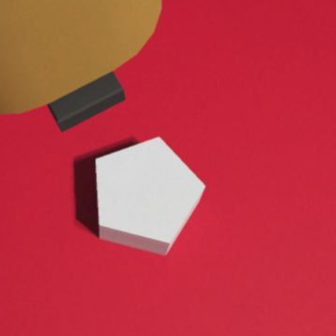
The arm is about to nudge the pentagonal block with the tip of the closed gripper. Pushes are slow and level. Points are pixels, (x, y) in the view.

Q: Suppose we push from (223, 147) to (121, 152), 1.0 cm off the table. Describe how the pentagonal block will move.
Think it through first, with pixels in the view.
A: In the view, it goes mostly left.
The center of mass is at (144, 196).
The push's line passes above the center of mass.
Pushing left, above the center of mass, turns it counterclockwise.
Answer: It slides, and turns counterclockwise by about 40° (seen from above).
